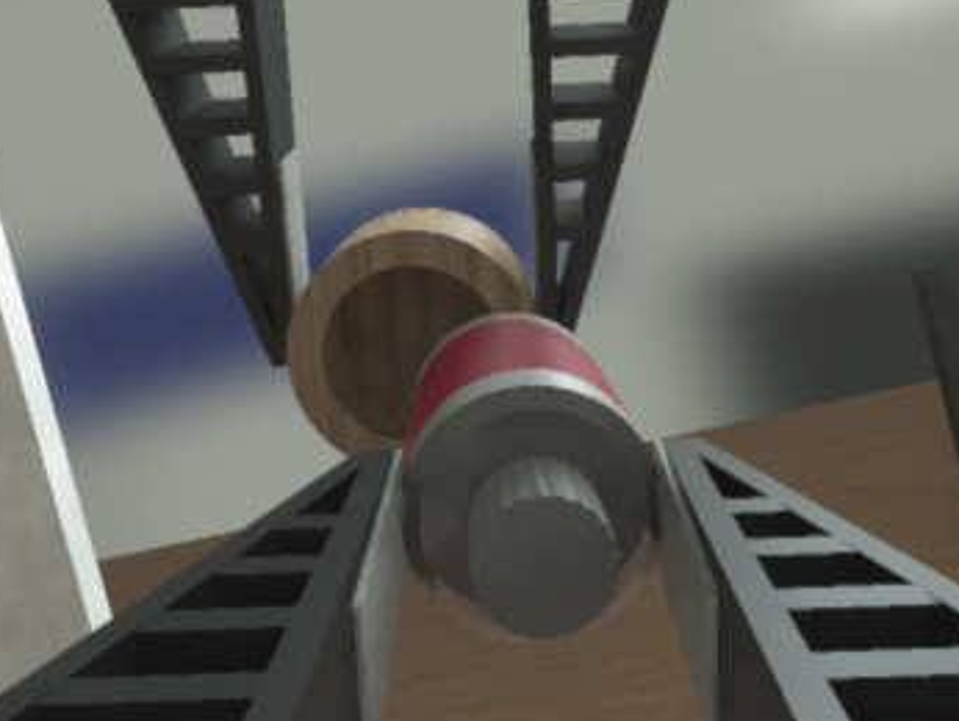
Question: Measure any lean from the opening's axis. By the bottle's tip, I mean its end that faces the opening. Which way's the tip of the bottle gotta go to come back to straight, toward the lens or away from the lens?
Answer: Toward
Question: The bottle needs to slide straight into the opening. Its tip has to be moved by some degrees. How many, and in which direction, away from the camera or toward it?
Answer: 4 degrees, toward the camera.
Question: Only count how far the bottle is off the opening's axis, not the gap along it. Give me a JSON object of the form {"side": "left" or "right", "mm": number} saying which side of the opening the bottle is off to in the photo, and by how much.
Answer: {"side": "right", "mm": 15.8}
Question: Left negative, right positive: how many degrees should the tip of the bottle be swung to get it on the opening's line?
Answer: 3°
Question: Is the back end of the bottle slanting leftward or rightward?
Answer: It slants rightward.
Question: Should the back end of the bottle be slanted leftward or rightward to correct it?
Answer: It should be slanted leftward.
